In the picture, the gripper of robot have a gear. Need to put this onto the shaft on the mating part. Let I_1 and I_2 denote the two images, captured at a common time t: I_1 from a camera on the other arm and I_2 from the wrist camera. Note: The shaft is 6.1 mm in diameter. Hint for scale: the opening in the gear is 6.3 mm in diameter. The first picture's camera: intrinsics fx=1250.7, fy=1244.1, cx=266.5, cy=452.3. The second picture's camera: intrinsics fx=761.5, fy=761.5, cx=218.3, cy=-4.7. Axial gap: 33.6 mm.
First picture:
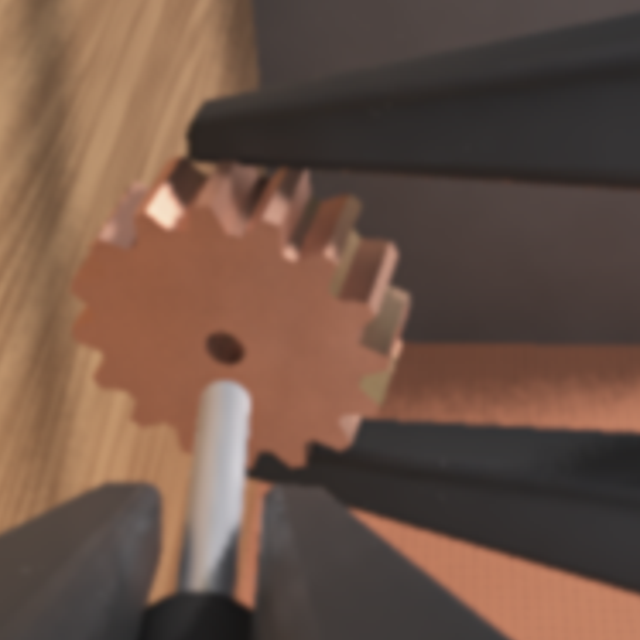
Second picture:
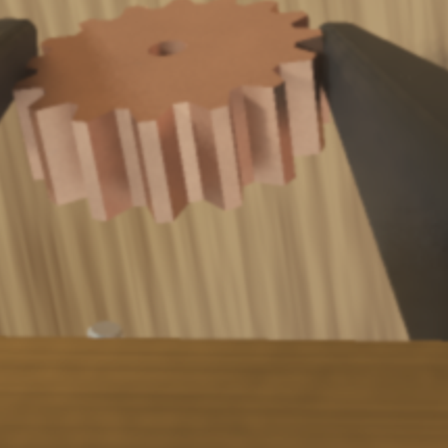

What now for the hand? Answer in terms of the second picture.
Tilt the gear's back end 11.5° to the right and 13.7° further from the camera, pivoting on its leading end. Move the gear 11.1 mm to the left and 1.3 mm nearer to the camera. Then guide it straight on.
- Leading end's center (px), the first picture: (224, 348)
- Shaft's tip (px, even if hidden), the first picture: (225, 400)
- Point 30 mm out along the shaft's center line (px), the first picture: (235, 293)
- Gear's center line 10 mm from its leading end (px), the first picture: (243, 309)
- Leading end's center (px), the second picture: (181, 133)
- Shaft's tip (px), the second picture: (105, 328)
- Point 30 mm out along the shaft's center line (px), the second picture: (113, 154)
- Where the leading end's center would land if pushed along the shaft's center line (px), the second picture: (171, 325)
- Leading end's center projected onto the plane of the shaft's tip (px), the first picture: (211, 473)
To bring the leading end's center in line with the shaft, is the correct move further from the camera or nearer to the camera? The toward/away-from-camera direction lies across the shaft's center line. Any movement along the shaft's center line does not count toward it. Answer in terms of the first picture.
Nearer
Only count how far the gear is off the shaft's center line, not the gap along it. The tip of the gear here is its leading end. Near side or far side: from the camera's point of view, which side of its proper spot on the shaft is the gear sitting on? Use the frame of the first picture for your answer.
Far side
